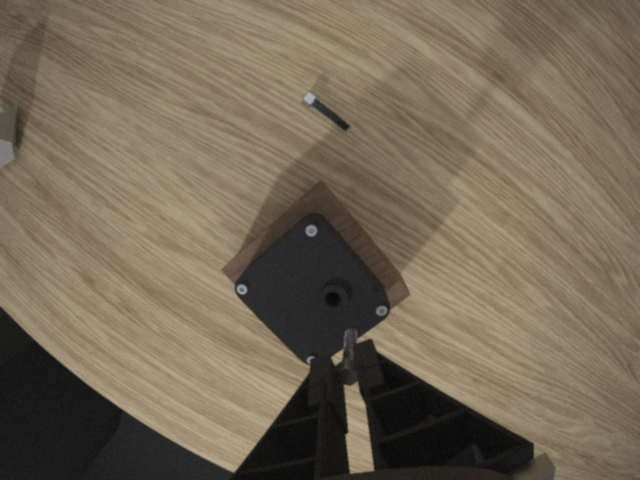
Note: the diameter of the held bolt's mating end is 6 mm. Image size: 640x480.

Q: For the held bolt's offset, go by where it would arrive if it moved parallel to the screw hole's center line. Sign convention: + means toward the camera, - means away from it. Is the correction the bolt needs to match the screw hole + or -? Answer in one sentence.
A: The correction is +.
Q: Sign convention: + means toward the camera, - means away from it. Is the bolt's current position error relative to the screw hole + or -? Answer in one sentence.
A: The error is -.
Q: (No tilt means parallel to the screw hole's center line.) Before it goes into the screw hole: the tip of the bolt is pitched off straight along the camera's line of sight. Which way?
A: Toward the lens
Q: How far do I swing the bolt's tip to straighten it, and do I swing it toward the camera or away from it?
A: 3°, away from the camera
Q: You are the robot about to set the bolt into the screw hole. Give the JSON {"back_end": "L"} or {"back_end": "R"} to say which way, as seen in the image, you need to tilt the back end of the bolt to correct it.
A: {"back_end": "R"}
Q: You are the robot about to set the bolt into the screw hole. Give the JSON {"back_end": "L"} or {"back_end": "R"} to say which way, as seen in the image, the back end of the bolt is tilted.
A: {"back_end": "L"}
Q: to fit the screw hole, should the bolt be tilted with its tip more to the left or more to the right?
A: left
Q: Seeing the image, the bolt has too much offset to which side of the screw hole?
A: The right
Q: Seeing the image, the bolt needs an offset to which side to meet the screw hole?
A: The left
